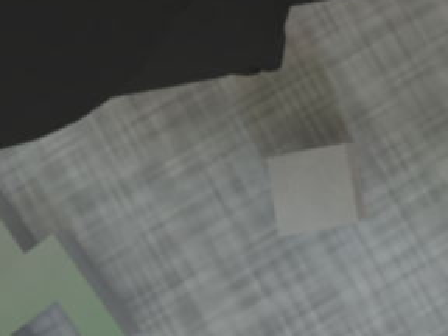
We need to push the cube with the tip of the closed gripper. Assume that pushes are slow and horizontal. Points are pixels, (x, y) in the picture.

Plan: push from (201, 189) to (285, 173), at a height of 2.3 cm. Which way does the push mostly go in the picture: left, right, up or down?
right

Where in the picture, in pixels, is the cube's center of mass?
(318, 187)

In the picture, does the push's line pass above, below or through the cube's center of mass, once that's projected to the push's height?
Above it

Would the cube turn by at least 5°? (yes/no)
yes
